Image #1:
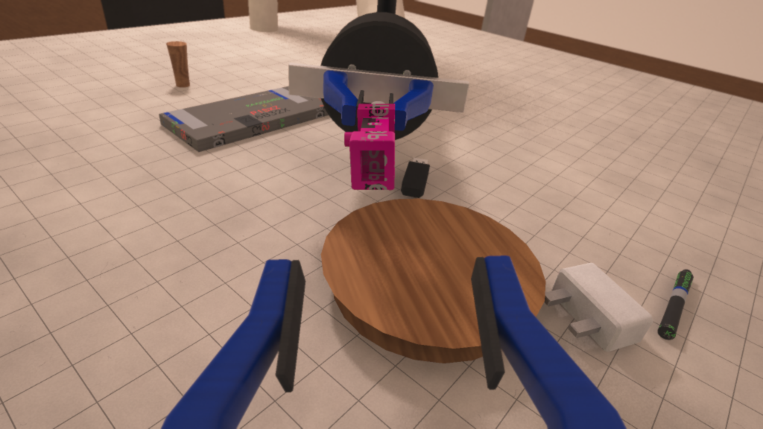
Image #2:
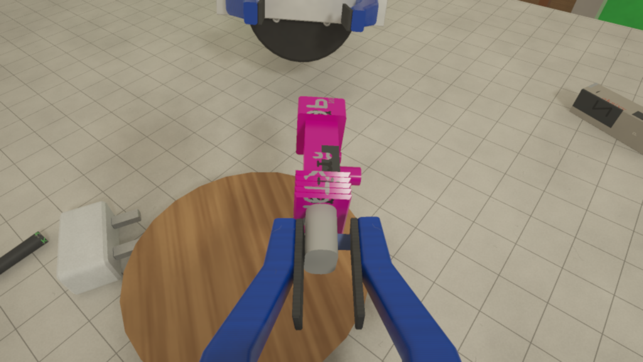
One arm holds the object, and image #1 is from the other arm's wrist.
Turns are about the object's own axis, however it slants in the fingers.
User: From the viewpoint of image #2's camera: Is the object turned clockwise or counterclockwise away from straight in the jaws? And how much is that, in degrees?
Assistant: Clockwise, 6°
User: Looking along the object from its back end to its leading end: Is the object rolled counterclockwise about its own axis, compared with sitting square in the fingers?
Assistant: No
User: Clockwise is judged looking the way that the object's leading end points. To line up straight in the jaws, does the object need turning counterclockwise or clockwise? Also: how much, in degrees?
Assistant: Counterclockwise, 6°
